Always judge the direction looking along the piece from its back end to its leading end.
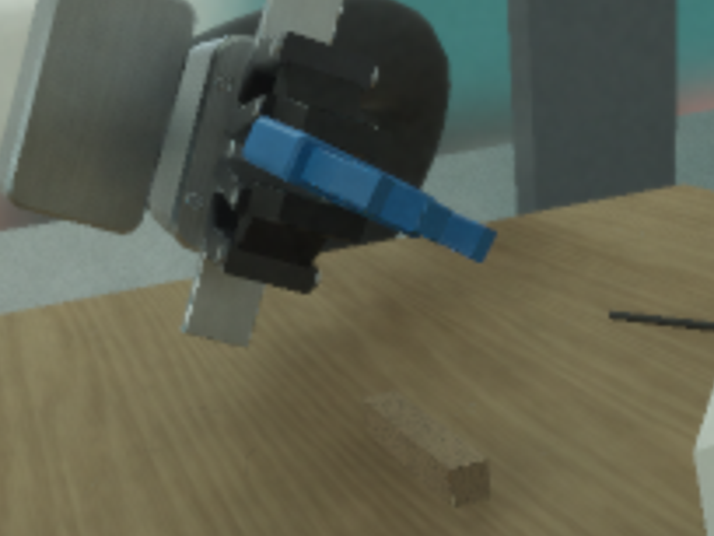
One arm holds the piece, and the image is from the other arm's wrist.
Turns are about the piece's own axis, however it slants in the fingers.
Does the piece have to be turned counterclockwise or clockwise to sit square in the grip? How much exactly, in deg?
7.4 deg clockwise
